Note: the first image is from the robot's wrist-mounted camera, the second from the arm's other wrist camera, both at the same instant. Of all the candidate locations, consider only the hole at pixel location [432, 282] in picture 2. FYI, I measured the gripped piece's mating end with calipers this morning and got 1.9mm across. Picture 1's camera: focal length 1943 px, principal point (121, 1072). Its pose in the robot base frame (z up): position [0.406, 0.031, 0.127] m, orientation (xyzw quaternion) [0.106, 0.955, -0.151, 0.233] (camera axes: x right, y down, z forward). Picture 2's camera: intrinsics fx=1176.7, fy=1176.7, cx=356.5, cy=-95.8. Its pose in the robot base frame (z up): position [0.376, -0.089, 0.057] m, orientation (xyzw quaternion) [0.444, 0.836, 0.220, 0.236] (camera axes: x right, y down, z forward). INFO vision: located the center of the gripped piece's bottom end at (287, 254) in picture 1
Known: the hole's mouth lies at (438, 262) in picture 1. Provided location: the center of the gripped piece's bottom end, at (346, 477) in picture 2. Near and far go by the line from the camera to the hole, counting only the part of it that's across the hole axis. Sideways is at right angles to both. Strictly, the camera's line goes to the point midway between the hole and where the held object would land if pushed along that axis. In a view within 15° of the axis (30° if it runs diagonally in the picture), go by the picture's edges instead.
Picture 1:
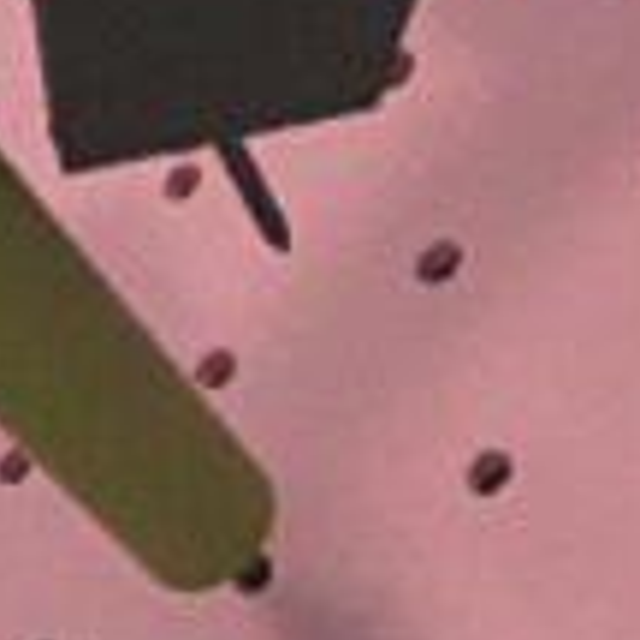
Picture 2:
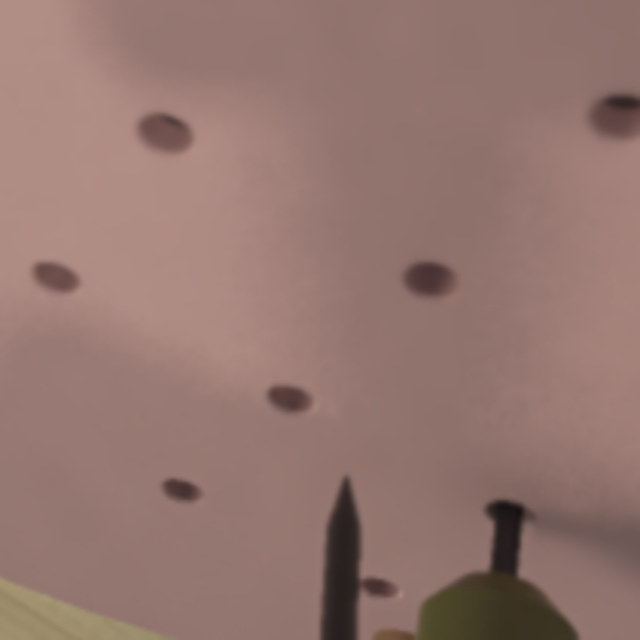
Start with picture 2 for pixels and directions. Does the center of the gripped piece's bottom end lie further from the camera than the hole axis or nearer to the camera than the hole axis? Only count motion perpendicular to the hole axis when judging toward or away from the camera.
Further
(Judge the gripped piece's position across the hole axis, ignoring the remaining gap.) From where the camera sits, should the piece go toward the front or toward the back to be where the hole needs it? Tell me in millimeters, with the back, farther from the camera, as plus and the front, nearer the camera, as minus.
-7.8 mm
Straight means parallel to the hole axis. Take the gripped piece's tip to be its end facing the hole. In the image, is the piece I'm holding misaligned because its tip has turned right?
No
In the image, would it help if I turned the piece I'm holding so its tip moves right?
Yes
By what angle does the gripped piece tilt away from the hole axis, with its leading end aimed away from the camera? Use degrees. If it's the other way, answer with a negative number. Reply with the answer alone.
2.4
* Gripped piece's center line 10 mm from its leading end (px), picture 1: (241, 168)
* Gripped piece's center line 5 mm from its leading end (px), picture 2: (341, 569)
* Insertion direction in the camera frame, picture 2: [0.20, -0.58, 0.79]
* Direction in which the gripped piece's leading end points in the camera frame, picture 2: [0.04, -0.57, 0.82]
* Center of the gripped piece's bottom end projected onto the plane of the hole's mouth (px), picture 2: (374, 348)
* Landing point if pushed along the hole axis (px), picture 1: (334, 323)
